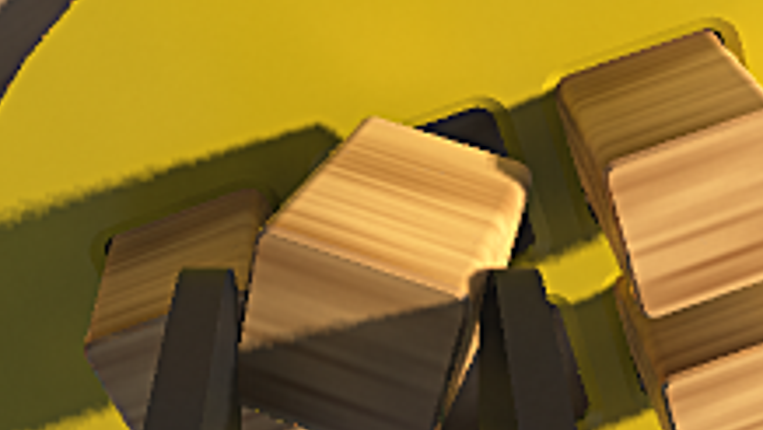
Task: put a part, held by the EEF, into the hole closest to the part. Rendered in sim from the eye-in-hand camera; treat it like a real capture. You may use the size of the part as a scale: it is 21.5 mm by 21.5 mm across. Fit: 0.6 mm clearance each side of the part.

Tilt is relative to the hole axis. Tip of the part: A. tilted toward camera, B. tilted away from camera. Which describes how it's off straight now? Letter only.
B
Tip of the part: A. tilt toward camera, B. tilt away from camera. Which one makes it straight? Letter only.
A
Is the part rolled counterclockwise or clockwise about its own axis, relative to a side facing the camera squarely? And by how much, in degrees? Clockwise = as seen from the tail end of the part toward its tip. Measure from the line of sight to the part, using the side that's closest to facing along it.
counterclockwise, 15.9°
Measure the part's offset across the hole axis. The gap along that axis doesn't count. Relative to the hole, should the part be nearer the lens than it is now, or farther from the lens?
Farther
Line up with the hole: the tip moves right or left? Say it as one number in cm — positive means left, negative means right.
-0.1
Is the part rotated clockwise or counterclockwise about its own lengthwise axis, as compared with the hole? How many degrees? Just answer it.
clockwise, 31.7°
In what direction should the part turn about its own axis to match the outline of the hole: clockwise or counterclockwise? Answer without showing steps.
counterclockwise
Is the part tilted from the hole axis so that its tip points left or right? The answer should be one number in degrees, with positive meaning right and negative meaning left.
18.7
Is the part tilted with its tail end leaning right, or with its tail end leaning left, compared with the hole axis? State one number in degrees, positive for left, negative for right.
18.7
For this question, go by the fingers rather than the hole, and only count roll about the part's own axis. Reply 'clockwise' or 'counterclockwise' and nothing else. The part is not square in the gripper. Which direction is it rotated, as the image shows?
clockwise
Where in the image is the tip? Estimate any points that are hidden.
(428, 217)
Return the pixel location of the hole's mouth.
(432, 210)
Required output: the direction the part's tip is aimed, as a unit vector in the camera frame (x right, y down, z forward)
[0.30, -0.42, 0.86]
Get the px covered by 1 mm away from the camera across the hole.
6.9
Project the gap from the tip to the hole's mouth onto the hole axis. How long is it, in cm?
0.7 cm
